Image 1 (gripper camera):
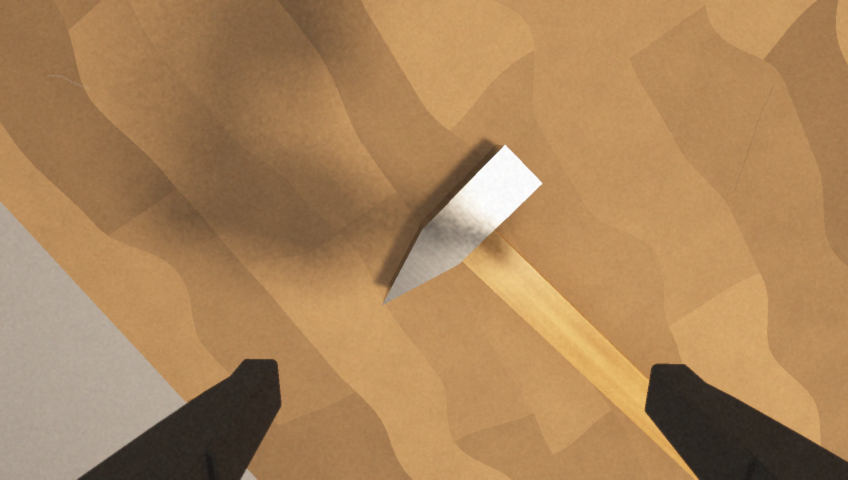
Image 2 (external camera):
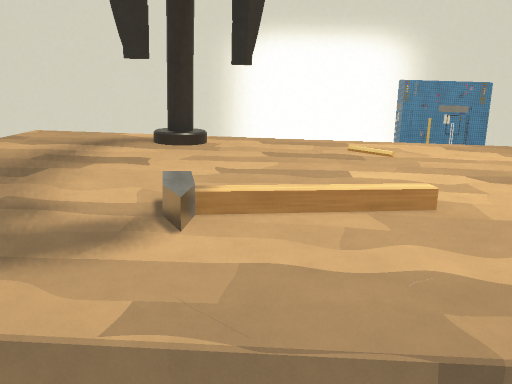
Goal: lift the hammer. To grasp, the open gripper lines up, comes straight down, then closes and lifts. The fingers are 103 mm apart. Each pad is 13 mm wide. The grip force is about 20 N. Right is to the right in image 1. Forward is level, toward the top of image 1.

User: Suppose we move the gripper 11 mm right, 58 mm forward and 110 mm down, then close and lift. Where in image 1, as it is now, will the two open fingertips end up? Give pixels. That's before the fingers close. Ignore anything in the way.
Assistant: (368, 157) and (568, 158)

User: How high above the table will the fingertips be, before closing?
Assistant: 11 mm

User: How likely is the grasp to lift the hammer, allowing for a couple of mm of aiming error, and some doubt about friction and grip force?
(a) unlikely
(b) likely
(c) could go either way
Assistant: a

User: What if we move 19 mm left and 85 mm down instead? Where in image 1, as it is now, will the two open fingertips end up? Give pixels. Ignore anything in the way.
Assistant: (305, 279) and (514, 281)

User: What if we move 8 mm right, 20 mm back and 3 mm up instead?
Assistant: (311, 451) and (671, 456)

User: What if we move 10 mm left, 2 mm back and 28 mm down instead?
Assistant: (281, 339) and (574, 343)

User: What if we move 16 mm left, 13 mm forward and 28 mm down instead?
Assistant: (261, 300) and (561, 304)
